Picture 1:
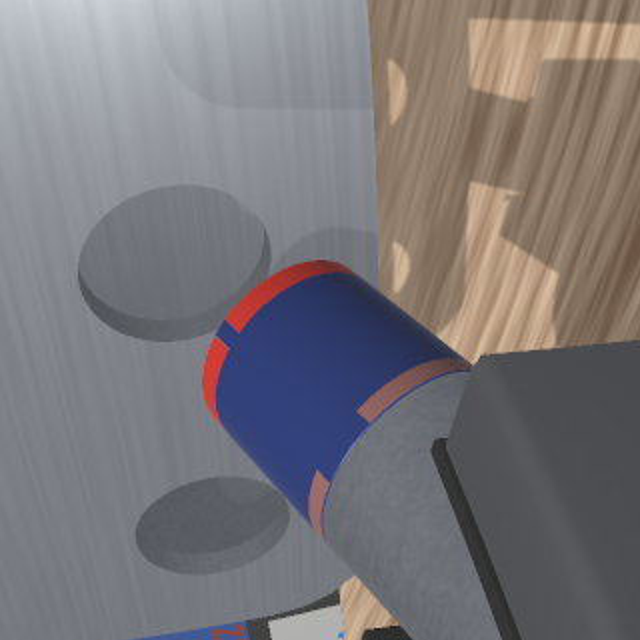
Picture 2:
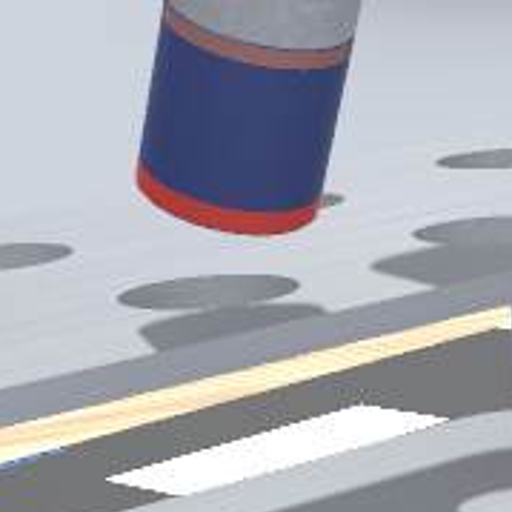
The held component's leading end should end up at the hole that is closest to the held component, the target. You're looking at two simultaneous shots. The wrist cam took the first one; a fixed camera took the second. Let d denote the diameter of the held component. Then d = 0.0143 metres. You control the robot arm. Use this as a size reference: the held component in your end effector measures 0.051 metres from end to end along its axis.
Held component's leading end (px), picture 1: [286, 346]
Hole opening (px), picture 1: [175, 267]
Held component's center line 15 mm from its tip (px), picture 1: [416, 469]
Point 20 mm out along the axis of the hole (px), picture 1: [216, 461]
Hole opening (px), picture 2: [208, 291]
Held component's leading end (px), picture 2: [226, 196]
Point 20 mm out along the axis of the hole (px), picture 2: [185, 36]
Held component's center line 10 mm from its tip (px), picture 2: [249, 74]
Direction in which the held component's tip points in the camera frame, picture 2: [-0.21, 0.81, 0.55]
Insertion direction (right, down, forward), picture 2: [0.07, 0.94, 0.33]
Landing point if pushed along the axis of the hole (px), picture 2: [236, 304]
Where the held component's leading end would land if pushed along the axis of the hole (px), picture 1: [263, 275]
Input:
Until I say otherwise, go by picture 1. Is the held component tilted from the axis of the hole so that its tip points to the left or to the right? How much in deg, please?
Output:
Left, 22 degrees
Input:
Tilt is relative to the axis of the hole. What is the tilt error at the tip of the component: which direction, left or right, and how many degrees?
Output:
Left, 22°
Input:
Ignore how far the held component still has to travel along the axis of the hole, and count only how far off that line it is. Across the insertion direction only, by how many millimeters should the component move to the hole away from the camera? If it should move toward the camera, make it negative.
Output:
-3.1 mm
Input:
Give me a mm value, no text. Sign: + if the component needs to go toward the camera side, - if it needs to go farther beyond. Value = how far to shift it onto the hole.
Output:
3.1
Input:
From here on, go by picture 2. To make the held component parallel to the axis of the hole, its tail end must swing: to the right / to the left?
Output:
Left
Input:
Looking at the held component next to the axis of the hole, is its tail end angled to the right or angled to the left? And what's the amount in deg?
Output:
Right, 14 degrees
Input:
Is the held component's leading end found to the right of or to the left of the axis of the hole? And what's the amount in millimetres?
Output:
Right, 2.1 mm
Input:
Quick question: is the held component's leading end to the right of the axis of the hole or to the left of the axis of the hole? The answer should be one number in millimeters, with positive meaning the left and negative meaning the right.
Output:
-2.1
